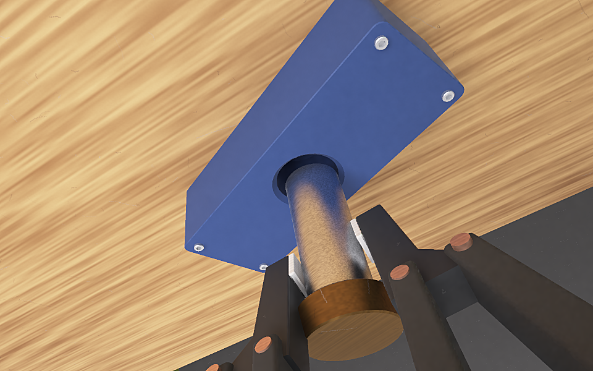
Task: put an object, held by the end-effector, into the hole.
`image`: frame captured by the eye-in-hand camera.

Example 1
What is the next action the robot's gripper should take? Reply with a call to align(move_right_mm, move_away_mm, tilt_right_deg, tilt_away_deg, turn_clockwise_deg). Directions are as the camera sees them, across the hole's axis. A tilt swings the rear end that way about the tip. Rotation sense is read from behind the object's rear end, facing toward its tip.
align(-1.1, -0.3, 0, 0, 0)

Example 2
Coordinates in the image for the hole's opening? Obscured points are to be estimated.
(308, 181)

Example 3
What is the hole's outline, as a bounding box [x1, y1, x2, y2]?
[277, 157, 339, 203]

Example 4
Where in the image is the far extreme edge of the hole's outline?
(314, 202)

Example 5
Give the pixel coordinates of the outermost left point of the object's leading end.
(286, 190)

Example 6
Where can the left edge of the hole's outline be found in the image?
(278, 189)

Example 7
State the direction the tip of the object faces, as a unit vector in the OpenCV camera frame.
[-0.16, -0.70, 0.70]

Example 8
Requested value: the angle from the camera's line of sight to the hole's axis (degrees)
46 degrees

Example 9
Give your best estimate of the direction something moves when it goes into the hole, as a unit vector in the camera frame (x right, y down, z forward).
[-0.16, -0.70, 0.70]

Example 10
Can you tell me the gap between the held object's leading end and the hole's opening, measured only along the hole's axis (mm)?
1 mm
